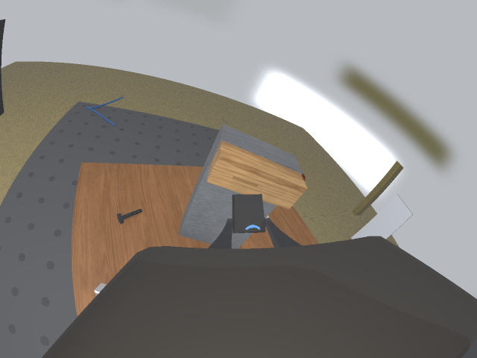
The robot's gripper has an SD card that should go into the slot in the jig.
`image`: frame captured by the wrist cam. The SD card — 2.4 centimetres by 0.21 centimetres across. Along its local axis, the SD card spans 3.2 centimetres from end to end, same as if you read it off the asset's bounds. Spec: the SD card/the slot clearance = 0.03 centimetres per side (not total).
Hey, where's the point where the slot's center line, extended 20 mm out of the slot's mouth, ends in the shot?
(246, 197)
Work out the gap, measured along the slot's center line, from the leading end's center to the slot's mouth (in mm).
18 mm
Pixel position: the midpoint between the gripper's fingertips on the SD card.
(248, 220)
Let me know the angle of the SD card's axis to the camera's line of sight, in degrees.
58 degrees
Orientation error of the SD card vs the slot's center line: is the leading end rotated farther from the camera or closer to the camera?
closer
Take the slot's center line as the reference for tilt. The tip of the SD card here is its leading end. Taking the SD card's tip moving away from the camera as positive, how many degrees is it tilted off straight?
-15°
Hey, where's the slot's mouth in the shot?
(245, 181)
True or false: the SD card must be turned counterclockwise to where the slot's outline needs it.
False
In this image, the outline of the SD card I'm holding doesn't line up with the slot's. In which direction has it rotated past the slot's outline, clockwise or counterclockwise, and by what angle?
Counterclockwise, 25°.
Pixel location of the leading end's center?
(247, 194)
